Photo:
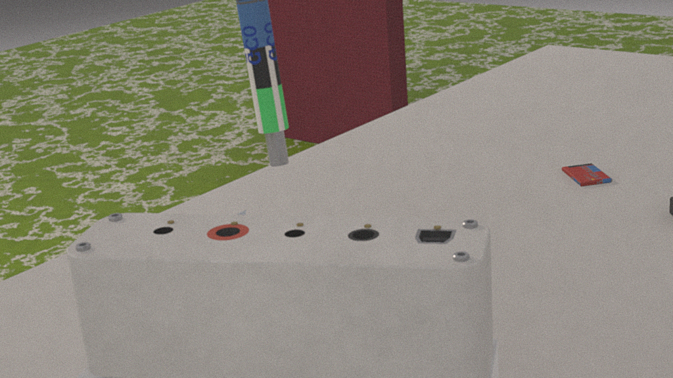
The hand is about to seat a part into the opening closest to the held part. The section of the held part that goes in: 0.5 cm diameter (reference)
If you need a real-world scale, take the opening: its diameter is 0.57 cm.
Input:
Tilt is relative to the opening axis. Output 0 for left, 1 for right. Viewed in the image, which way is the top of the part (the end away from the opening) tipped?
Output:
0
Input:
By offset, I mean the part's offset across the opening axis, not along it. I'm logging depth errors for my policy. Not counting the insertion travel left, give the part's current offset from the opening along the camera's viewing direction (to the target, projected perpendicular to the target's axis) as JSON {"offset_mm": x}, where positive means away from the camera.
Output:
{"offset_mm": -3.2}
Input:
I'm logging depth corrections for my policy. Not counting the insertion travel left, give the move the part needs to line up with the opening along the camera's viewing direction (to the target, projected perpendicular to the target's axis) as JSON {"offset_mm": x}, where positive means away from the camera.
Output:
{"offset_mm": 3.2}
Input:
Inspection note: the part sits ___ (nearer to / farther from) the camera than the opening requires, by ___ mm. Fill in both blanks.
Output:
Nearer to, 3.2 mm
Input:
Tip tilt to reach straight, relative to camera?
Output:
7° away from the camera.
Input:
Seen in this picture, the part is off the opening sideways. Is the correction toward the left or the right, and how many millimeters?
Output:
Toward the right, 2.2 mm
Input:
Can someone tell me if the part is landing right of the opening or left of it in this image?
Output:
It's landing left of it.
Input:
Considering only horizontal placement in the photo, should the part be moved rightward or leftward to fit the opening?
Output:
It should be moved rightward.
